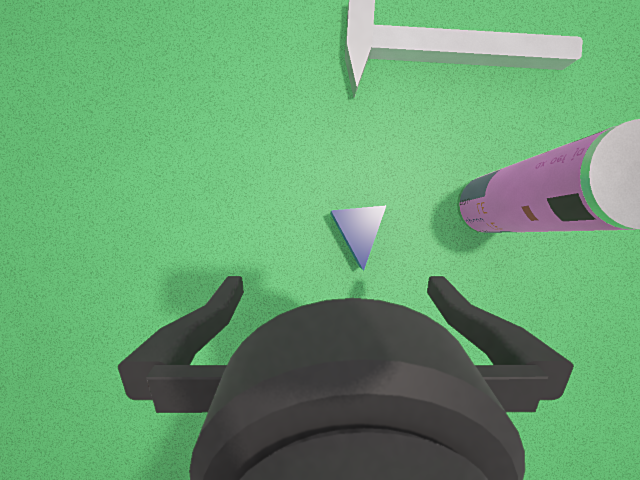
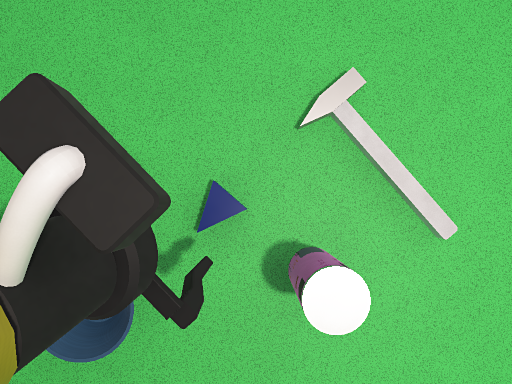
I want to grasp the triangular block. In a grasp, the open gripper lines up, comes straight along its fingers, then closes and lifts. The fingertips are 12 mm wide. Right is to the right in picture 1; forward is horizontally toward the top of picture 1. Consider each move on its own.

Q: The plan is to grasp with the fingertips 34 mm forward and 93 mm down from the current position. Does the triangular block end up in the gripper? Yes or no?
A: Yes

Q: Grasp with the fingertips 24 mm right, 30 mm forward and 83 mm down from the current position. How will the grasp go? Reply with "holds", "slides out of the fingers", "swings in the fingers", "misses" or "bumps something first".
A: slides out of the fingers

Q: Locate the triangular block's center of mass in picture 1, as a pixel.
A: (358, 229)
